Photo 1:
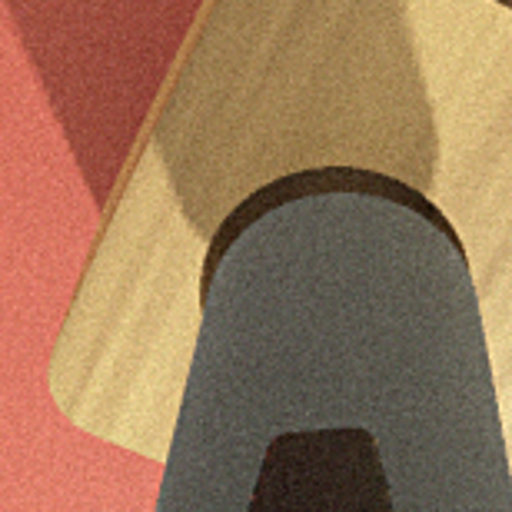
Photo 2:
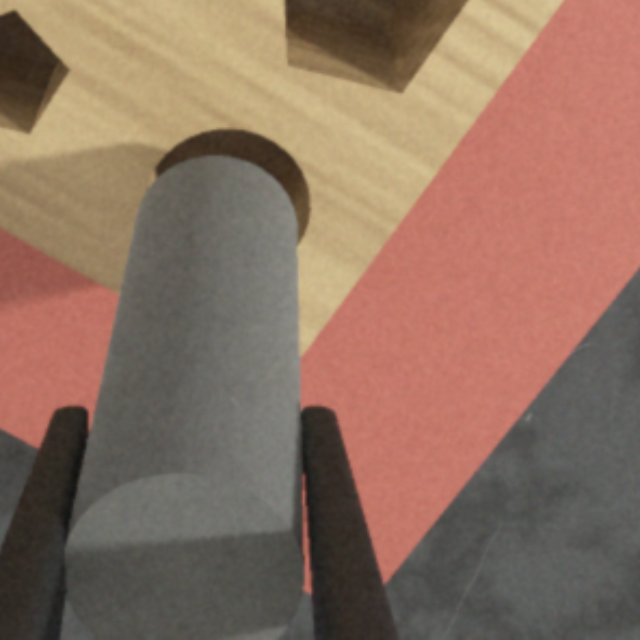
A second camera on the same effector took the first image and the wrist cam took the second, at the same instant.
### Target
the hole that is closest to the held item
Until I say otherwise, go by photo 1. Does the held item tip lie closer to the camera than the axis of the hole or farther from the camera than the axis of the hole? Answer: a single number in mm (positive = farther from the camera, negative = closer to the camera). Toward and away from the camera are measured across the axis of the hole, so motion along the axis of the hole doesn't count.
-1.7
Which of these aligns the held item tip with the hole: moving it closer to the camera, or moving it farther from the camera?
farther
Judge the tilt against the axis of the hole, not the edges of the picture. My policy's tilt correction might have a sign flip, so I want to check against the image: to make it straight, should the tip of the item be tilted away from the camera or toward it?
The tip should be tilted toward the camera.
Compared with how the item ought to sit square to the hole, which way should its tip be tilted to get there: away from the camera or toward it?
Toward it
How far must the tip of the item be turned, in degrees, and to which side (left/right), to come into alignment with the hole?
2 degrees, left
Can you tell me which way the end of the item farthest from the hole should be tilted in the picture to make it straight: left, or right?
Right
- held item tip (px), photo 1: [342, 321]
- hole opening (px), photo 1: [335, 294]
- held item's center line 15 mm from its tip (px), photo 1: [340, 393]
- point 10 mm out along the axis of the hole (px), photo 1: [337, 337]
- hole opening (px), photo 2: [227, 206]
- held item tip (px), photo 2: [216, 230]
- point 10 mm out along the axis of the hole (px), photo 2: [227, 233]
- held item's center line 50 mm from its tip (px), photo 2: [198, 417]
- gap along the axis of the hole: 10.3 mm
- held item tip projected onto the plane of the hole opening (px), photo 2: [217, 203]
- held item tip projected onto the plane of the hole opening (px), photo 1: [340, 278]
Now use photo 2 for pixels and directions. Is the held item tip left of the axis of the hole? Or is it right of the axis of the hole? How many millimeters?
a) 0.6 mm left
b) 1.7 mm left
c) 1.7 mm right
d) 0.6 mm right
b
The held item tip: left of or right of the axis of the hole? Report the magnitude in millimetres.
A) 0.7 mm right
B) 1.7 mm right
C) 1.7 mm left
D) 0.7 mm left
C
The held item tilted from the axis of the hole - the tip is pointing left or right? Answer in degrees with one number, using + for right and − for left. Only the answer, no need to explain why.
+2
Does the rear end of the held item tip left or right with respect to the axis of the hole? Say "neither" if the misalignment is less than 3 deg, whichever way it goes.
neither
